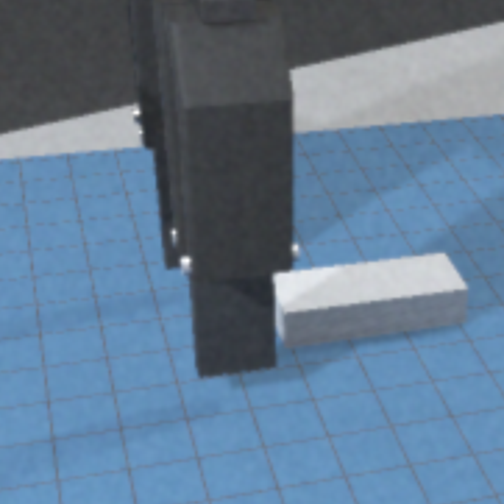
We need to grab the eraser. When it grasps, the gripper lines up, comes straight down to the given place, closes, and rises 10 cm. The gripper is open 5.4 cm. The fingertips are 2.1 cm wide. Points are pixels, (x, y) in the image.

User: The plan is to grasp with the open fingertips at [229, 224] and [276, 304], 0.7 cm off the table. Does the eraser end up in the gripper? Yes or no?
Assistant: No
